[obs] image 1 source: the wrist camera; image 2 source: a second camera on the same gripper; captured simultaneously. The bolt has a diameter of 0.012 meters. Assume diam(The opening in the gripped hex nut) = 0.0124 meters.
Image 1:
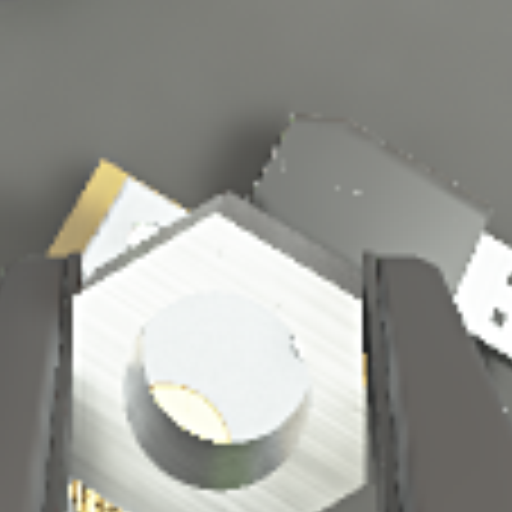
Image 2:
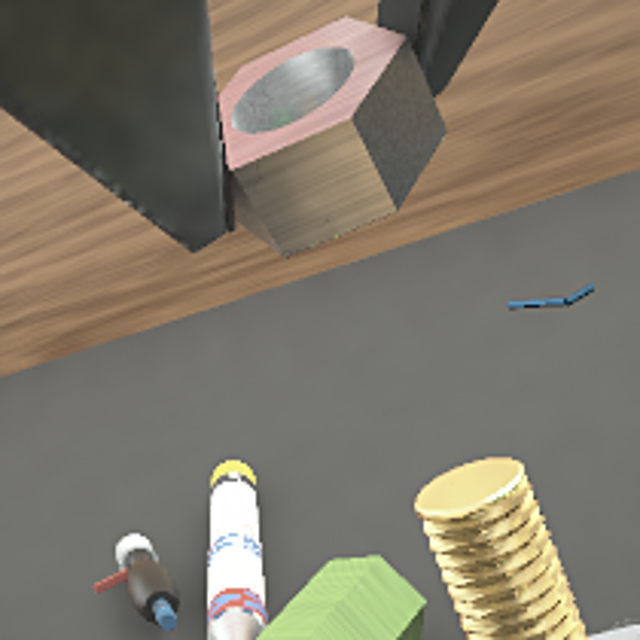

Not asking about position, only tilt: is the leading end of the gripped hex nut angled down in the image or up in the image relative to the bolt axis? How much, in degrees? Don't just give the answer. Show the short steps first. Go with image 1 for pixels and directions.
Leading end at (228, 350)
10 mm back along its center line: (216, 389)
If it were straight, that would be at (251, 328)
The difference has a component of 59.3 px down in the image
At about 16.36 px/mm, that's 59.3 / 16.36 = 3.6 mm
Its rear end leans asin(3.6 / 10) = 21° that way, so its leading end points up in the image
Final answer: Up, 21°
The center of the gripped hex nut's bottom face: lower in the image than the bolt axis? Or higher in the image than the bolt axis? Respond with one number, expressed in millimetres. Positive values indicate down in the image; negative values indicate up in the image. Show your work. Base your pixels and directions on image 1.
Leading end at (228, 350), bolt at (167, 454)
Gap along the axis ≈ 32.1 mm
Pushed straight on, it lands at (173, 403)
Its miss has a component of 51.1 px up in the image
Scale that way ≈ 12.55 px/mm
Offset = 51.1 / 12.55 = 4.1 mm
Final answer: -4.1
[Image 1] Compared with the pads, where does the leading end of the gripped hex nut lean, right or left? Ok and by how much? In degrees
Right, 5°
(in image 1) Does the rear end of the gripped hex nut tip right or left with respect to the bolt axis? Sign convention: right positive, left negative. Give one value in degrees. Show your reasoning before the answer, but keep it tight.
Leading end at (228, 350)
10 mm back along its center line: (216, 389)
If it were straight, that would be at (251, 328)
The difference has a component of 32.7 px left
At about 14.97 px/mm, that's 32.7 / 14.97 = 2.2 mm
Its rear end leans asin(2.2 / 10) = 13° that way, so its leading end points right
Final answer: -13
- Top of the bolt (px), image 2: (467, 483)
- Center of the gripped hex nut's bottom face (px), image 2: (339, 179)
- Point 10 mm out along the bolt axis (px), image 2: (432, 394)
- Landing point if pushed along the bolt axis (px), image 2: (454, 473)
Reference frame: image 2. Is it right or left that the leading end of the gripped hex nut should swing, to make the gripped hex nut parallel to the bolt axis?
Left
